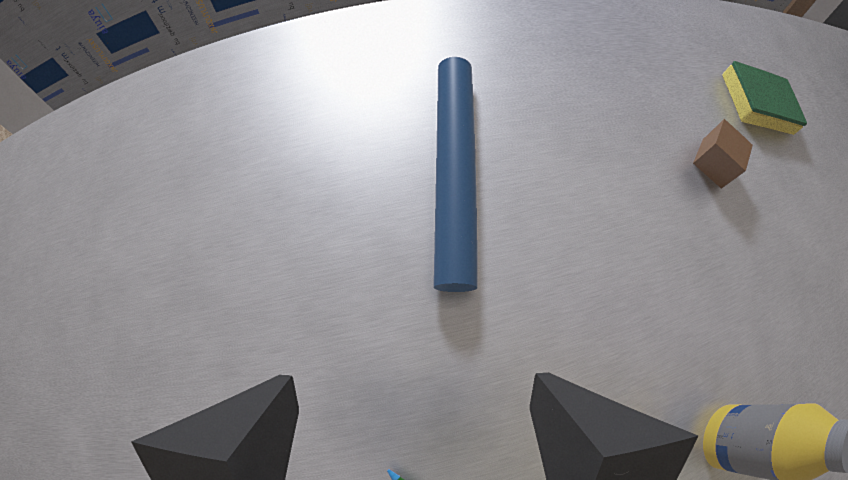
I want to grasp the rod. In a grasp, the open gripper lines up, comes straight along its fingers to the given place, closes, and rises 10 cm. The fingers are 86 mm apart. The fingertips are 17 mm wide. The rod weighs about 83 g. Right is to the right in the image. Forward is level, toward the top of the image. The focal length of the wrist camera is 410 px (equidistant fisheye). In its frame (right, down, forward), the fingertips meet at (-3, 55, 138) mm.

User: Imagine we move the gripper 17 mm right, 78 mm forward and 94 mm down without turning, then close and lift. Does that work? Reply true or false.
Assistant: true

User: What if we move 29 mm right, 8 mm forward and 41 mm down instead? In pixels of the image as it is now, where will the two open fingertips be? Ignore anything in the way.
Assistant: (383, 373) and (564, 366)

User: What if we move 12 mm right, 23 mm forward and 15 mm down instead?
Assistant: (337, 334) and (548, 330)

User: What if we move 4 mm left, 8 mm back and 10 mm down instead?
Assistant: (292, 409) and (515, 409)

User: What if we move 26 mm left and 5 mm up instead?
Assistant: (227, 386) and (463, 394)
